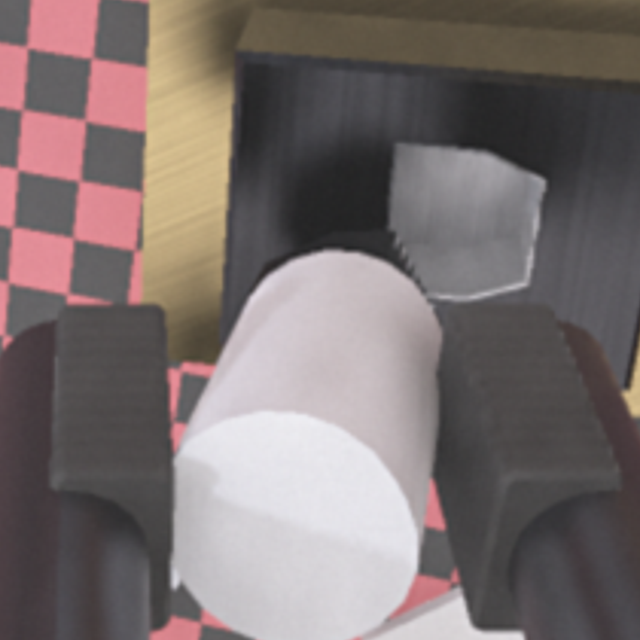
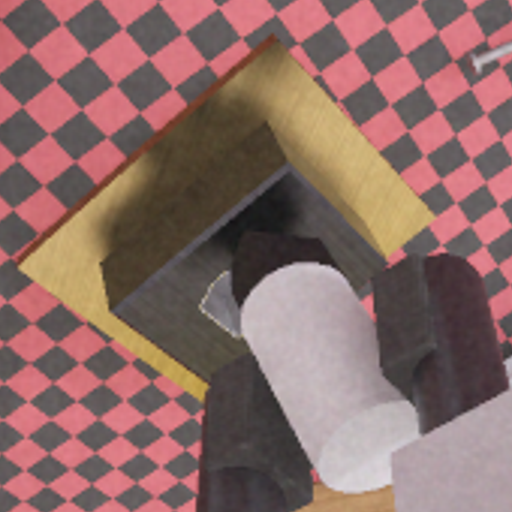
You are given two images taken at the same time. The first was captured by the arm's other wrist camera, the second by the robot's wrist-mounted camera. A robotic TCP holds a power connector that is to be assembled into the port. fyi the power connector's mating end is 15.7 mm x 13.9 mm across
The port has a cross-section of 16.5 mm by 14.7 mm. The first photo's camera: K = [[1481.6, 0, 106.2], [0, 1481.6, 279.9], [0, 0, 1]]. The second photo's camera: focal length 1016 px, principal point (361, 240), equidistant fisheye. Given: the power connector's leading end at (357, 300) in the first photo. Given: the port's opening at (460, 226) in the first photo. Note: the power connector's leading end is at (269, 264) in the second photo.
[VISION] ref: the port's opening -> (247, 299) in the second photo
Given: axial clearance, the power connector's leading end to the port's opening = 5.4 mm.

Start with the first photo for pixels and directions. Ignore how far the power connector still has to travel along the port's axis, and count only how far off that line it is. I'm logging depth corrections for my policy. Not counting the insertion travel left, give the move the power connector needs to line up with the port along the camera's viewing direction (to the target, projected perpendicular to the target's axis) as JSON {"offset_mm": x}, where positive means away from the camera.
{"offset_mm": -7}

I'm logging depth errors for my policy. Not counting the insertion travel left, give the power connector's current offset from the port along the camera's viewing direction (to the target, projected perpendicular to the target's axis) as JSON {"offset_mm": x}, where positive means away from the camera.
{"offset_mm": 7}
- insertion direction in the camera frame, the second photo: [-0.32, -0.56, 0.77]
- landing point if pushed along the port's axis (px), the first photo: (360, 278)
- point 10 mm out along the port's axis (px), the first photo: (461, 266)
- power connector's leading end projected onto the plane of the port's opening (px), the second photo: (262, 248)

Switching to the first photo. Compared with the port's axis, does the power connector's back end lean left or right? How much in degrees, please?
left, 3.3°

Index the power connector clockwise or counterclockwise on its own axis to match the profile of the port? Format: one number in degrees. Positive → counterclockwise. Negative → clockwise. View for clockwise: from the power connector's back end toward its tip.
-31.8
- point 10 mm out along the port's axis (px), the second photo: (259, 331)
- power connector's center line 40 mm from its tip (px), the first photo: (301, 479)
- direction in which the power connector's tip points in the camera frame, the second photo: [-0.41, -0.56, 0.72]

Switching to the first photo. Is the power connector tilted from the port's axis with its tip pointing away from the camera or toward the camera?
away
